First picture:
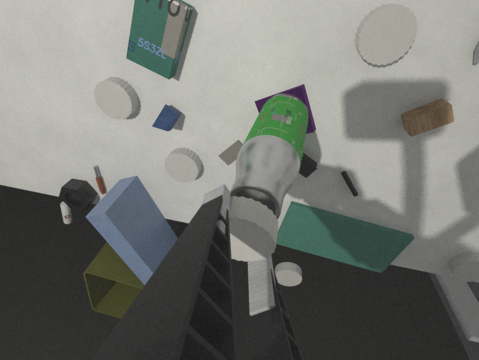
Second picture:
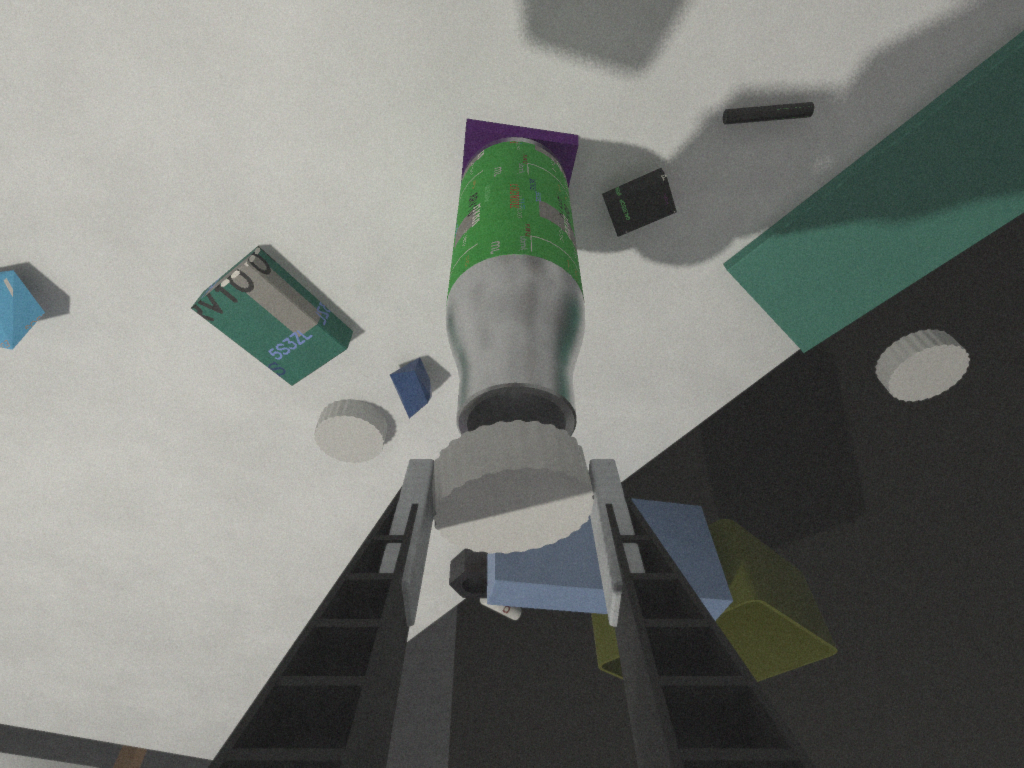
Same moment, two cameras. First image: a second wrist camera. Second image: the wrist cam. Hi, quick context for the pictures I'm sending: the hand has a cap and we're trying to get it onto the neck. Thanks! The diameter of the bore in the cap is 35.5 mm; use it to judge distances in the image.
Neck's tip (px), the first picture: (253, 207)
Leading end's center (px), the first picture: (242, 220)
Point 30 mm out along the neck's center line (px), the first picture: (239, 245)
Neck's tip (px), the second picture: (516, 425)
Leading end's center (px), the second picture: (509, 469)
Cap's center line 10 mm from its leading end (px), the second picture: (513, 501)
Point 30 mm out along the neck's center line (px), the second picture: (517, 522)
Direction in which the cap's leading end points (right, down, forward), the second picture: [-0.11, -0.72, 0.68]
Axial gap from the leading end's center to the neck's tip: 13.1 mm
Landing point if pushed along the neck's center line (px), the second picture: (509, 430)
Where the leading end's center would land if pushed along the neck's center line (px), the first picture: (248, 205)
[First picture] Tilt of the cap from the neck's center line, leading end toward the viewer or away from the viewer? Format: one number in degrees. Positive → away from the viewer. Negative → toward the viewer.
-4
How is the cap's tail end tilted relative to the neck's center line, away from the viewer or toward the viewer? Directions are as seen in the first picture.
Away
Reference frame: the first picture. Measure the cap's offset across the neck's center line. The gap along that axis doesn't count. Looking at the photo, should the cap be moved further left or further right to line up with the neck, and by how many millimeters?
Further right, 3.0 mm
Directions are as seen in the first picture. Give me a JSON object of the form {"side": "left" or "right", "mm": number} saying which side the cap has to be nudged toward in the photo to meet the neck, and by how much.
{"side": "right", "mm": 3.0}
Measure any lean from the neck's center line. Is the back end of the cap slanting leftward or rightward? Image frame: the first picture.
It slants rightward.
